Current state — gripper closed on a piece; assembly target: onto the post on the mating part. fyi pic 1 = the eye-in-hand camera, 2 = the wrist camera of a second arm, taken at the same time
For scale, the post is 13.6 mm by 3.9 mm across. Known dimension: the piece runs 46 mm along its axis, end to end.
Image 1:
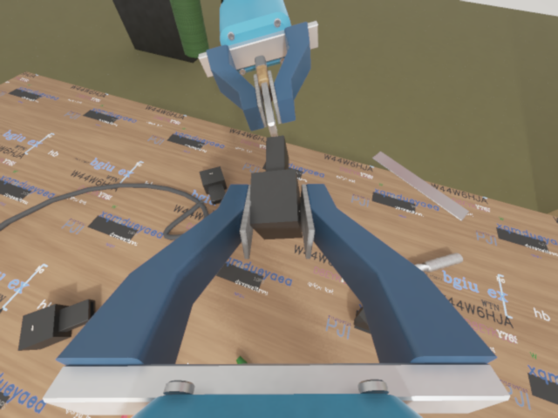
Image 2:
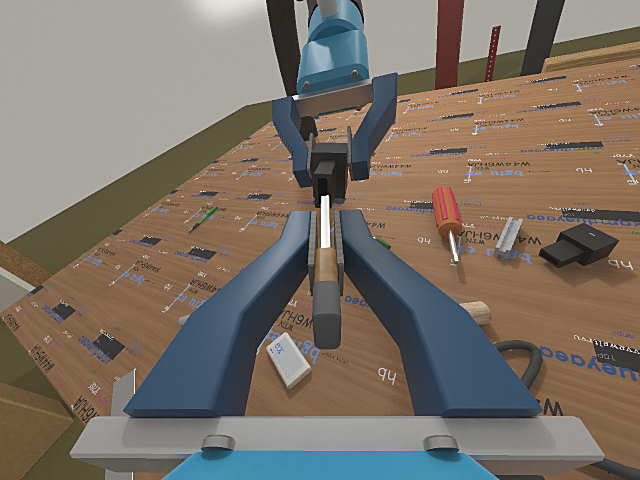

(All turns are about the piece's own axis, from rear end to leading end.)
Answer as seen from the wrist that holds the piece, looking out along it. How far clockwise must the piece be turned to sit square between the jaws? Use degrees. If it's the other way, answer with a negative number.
10
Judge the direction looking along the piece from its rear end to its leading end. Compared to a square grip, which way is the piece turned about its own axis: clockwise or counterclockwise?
Counterclockwise
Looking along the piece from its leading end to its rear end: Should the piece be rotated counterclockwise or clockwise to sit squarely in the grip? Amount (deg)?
10° counterclockwise
